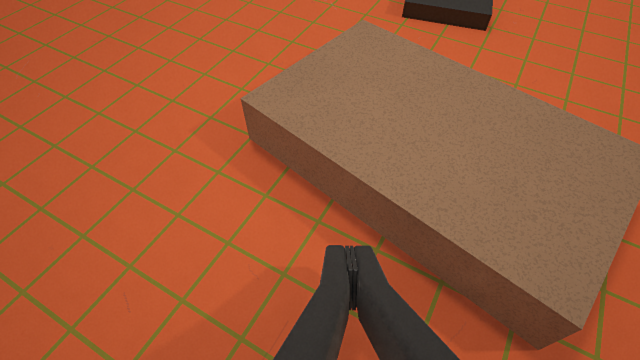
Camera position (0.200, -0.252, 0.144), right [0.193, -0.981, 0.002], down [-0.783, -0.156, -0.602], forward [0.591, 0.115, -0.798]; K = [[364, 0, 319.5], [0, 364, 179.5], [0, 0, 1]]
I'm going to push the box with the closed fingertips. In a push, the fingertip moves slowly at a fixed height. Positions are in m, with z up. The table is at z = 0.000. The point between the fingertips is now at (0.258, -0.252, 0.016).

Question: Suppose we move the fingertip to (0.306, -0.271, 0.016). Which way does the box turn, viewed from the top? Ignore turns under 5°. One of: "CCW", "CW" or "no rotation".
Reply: no rotation

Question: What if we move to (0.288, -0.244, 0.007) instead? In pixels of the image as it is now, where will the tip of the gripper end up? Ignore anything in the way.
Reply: (338, 206)

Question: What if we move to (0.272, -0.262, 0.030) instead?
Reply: (384, 218)

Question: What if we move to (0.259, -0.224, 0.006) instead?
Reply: (279, 260)
